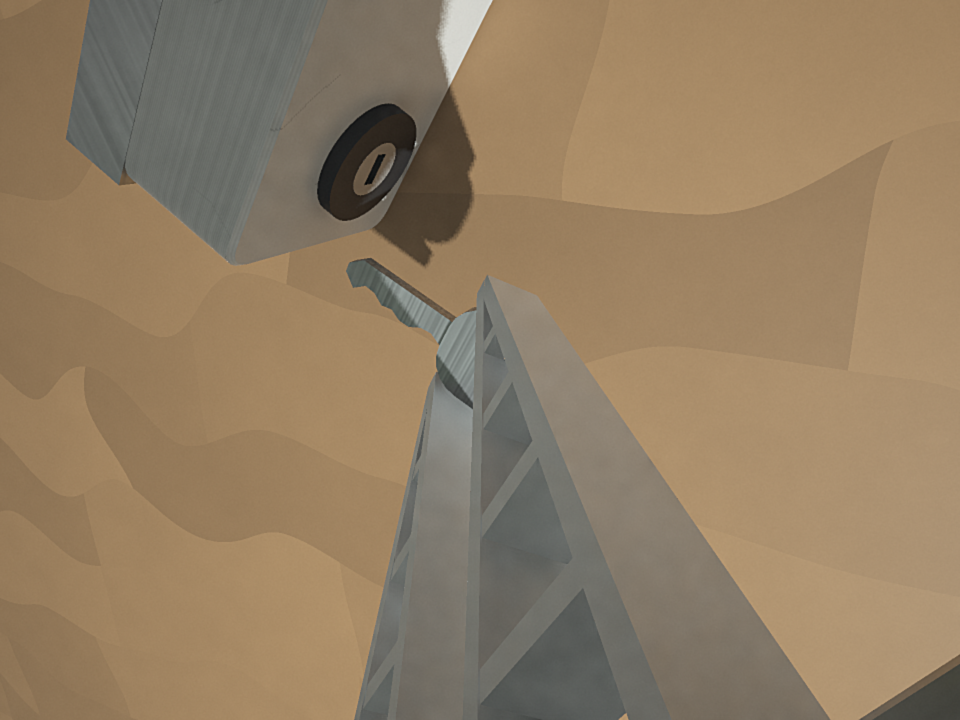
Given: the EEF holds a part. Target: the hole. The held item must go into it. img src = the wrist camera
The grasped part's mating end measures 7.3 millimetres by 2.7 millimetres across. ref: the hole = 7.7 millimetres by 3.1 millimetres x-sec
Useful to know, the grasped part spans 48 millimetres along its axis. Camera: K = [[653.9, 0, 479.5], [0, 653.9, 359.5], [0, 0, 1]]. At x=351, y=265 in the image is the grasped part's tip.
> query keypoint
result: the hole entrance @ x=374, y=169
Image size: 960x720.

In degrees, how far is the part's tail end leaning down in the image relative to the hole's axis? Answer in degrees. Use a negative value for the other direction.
-5
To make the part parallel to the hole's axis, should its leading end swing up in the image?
yes
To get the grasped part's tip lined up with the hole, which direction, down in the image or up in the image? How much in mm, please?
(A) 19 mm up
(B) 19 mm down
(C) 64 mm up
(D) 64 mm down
A
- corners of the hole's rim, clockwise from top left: x=377, y=154, x=386, y=153, x=371, y=183, x=363, y=185
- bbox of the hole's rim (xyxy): [363, 153, 386, 185]
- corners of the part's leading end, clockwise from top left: x=349, y=262, x=356, y=259, x=353, y=268, x=345, y=270
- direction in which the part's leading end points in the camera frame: [-0.81, -0.57, 0.17]
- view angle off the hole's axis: 65°
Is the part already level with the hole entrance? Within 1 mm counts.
no
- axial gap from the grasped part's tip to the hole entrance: 10 mm
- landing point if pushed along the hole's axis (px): x=318, y=238
